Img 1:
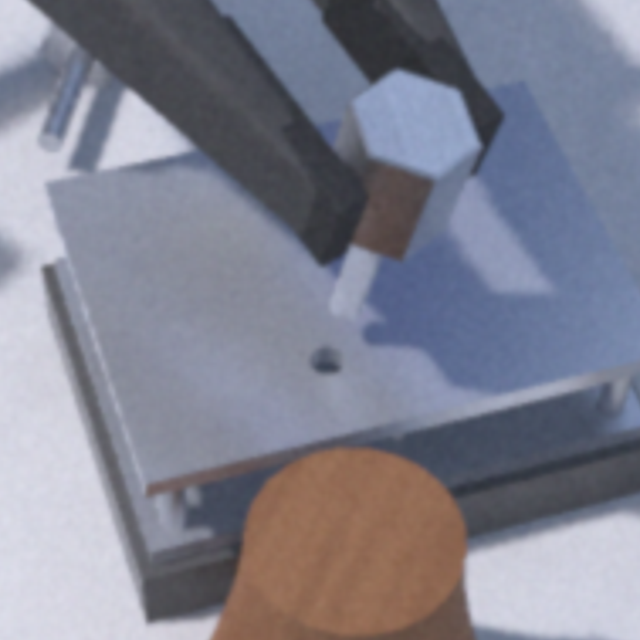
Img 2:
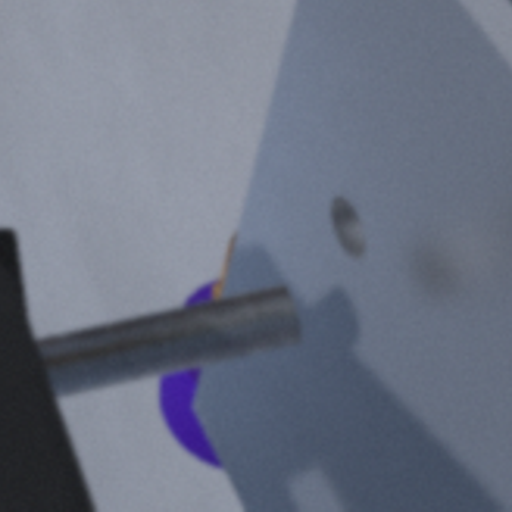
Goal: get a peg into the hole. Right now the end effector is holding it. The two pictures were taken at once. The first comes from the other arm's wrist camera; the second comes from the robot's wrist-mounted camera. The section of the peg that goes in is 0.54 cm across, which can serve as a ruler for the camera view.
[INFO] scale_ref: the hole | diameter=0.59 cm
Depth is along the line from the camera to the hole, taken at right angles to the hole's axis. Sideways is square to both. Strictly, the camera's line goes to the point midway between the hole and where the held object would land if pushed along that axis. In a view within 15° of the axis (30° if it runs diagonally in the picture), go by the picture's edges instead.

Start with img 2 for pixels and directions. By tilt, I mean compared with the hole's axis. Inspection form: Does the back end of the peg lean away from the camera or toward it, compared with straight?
The back end leans 10.7° away from the camera.
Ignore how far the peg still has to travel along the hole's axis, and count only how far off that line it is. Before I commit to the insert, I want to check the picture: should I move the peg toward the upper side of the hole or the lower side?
Move it toward the upper side in the picture.
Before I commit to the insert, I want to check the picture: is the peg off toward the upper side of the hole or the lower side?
It's off toward the lower side in the picture.
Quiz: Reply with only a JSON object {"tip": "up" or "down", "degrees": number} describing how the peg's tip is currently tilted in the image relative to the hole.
{"tip": "down", "degrees": 3.5}
